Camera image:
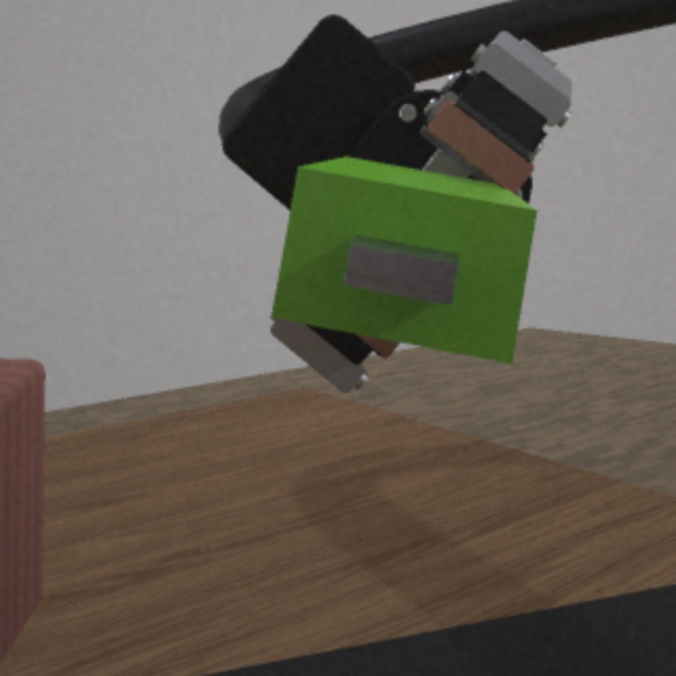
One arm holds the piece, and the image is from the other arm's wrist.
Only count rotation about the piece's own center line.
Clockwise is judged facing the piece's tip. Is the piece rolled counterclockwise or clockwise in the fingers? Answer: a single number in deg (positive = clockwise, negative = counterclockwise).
-27.9
